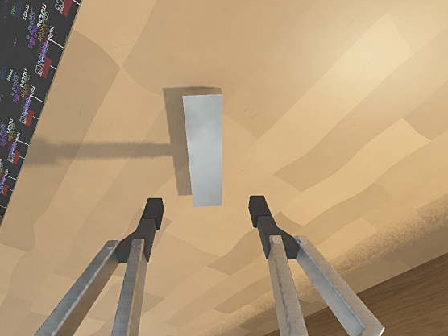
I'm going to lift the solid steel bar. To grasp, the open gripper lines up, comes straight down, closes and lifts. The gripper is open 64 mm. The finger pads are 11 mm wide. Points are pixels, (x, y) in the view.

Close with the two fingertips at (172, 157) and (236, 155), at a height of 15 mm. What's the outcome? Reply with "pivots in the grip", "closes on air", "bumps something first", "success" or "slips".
success
